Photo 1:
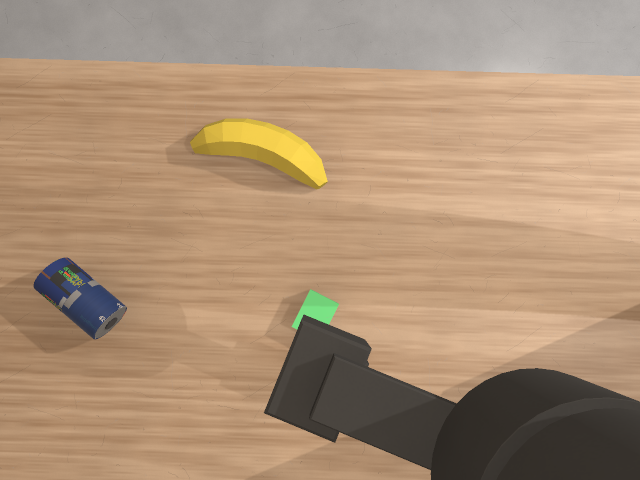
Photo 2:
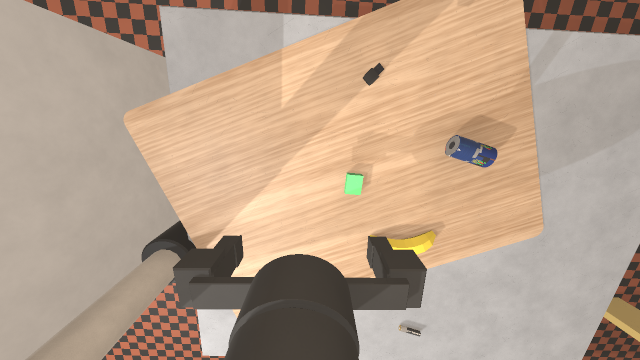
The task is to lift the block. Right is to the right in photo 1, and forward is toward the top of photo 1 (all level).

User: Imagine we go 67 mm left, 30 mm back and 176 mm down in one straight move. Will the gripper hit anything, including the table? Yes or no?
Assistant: No
